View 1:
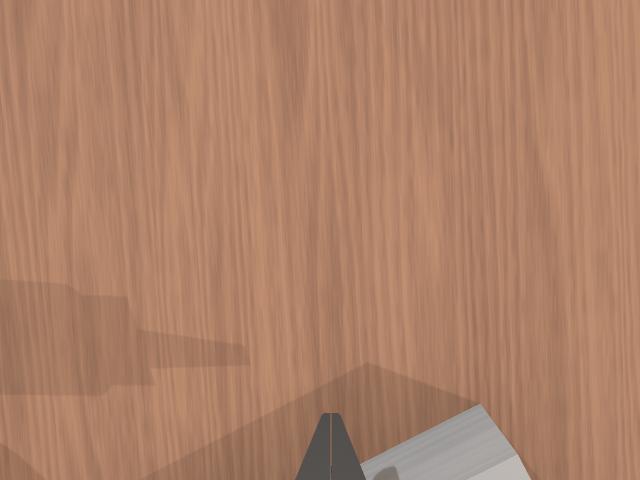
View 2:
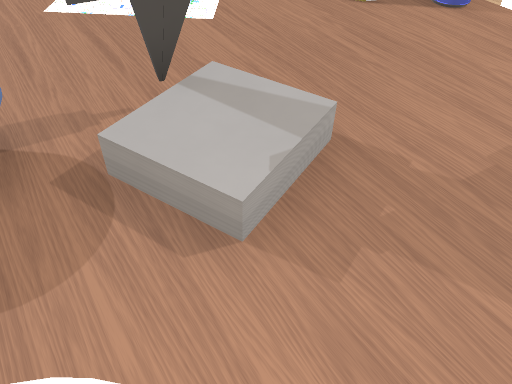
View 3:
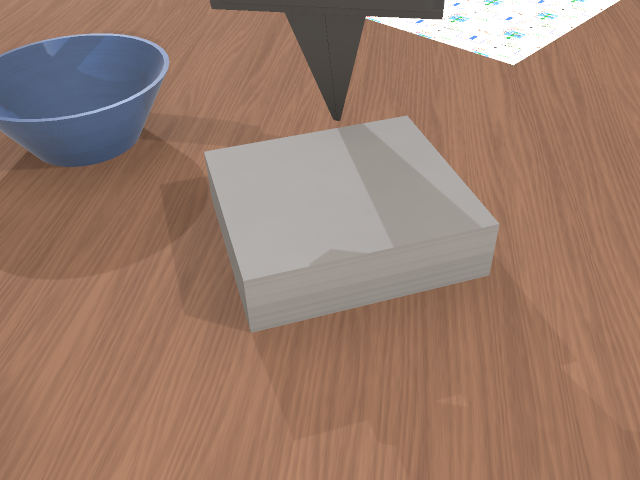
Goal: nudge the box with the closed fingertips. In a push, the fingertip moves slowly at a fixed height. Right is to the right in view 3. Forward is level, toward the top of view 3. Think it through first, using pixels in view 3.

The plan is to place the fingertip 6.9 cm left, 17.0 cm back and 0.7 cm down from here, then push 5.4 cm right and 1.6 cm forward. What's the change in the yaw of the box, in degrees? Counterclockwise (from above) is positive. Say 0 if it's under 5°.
Center of mass: (339, 210)
Path: (197, 314) to (313, 287)
Looking along the push, its line passes 5.8 cm right of the center of mass.
Pushing on the right turns it counterclockwise.
Answer: 16
